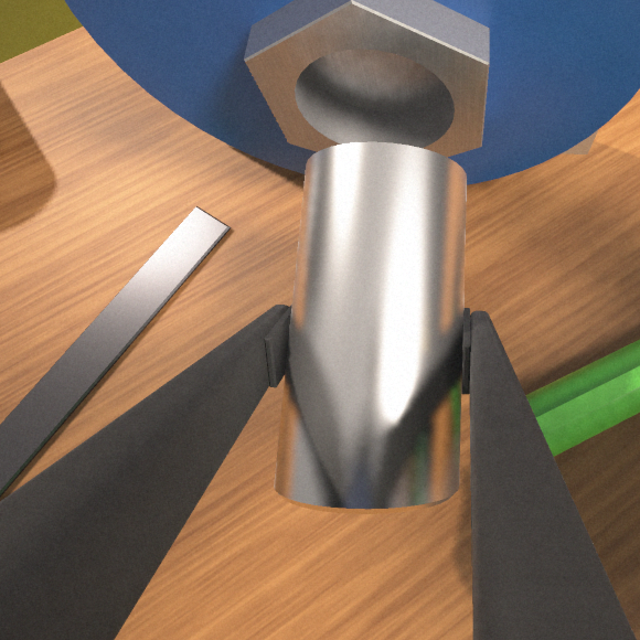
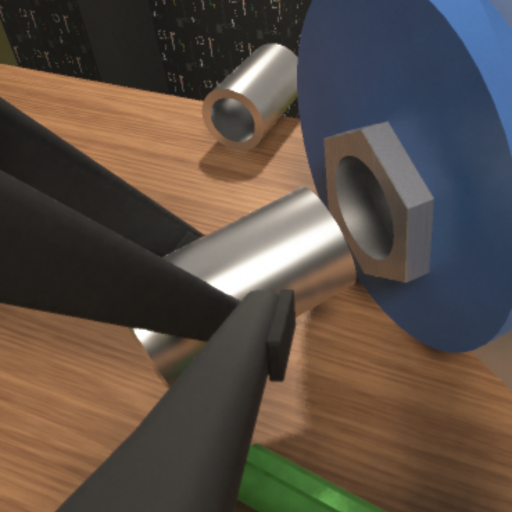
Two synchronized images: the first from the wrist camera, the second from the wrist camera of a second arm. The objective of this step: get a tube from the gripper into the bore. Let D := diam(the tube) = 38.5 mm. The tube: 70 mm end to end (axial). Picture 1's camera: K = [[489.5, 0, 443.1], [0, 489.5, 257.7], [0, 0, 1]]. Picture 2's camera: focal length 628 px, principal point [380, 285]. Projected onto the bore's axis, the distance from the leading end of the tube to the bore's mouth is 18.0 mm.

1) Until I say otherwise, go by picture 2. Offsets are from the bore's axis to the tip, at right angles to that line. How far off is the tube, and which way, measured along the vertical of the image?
5 mm toward the bottom
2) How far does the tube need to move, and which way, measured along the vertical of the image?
5 mm toward the top
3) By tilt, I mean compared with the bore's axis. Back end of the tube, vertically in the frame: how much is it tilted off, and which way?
7°, down
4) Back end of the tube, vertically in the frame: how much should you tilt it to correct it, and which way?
7°, up
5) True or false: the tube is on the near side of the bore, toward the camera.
True
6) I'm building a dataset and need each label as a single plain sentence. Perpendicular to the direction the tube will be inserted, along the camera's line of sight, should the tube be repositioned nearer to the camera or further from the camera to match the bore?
It should be repositioned further from the camera.
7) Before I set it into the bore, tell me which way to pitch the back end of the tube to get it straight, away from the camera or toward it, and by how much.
Toward the camera by 6°
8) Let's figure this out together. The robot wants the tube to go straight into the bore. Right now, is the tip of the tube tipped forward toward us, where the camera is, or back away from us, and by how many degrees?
Forward toward us, 6 degrees.
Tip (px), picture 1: [387, 177]
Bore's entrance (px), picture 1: [376, 109]
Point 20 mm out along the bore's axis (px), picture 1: [368, 178]
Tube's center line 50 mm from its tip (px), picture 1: [374, 390]
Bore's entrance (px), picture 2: [363, 208]
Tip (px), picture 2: [326, 236]
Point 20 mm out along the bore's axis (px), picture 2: [314, 226]
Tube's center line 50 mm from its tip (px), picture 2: [196, 307]
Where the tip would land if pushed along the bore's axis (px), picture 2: [369, 220]
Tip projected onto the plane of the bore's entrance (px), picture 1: [393, 116]
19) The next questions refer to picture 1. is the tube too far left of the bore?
no
